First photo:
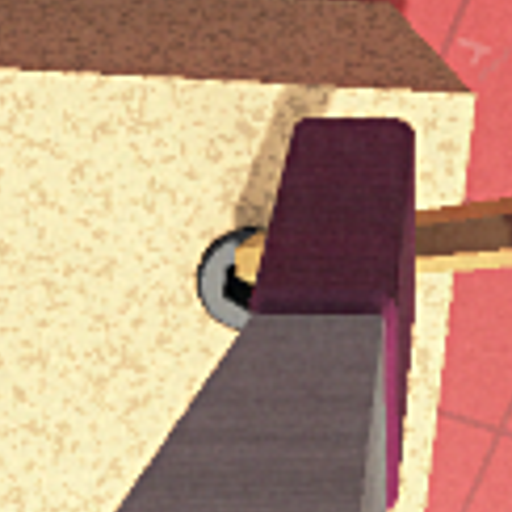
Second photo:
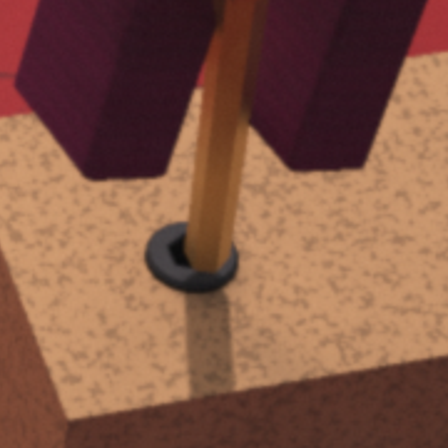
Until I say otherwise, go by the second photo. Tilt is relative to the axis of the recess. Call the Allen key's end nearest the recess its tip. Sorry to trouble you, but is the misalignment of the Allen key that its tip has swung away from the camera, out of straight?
Yes
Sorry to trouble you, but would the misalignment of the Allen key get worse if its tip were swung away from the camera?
Yes
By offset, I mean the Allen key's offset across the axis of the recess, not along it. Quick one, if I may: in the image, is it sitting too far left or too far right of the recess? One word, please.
right
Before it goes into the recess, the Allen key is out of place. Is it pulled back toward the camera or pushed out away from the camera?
Pulled back
